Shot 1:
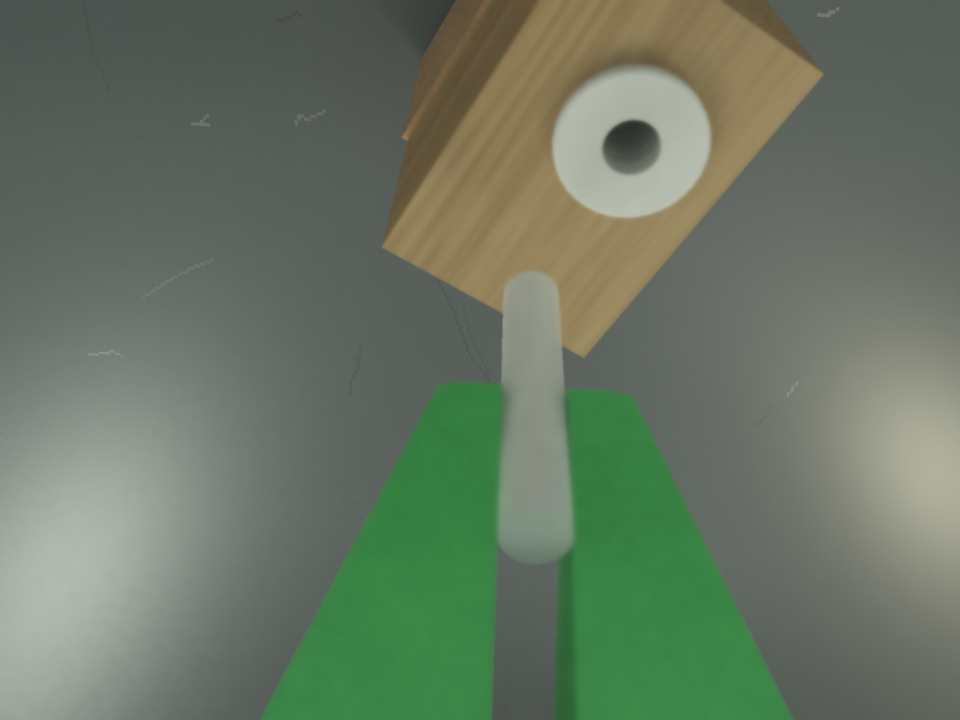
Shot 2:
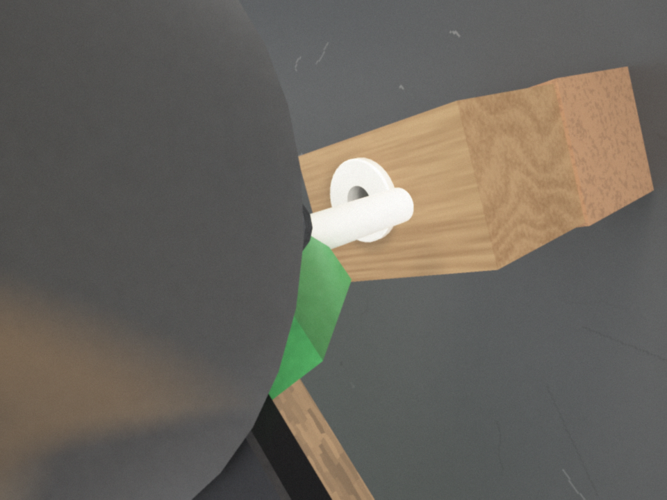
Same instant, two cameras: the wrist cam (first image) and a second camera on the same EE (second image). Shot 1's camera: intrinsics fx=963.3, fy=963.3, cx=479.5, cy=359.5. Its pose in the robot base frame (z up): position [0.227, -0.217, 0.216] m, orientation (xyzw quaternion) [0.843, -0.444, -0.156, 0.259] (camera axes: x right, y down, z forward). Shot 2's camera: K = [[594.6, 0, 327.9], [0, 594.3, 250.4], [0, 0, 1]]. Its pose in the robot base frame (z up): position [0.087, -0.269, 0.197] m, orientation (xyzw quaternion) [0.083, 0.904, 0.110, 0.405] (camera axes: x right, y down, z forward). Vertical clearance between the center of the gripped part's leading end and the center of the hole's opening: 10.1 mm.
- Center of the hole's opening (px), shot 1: (631, 147)
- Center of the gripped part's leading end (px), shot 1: (530, 294)
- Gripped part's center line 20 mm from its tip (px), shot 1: (532, 380)
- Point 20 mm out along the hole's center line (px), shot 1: (647, 214)
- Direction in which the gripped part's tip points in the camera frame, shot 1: [0.03, -0.58, 0.82]
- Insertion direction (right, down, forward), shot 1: [0.03, -0.58, 0.82]
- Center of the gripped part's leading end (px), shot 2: (399, 205)
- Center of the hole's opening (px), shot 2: (358, 201)
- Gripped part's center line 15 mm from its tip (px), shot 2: (350, 221)
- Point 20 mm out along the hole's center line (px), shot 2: (299, 220)
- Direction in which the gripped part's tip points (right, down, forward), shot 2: [0.71, -0.27, 0.65]
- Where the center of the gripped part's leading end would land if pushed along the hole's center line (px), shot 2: (428, 195)
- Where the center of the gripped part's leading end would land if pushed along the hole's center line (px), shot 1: (530, 258)
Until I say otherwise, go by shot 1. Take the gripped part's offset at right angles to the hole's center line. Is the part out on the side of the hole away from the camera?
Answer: Yes
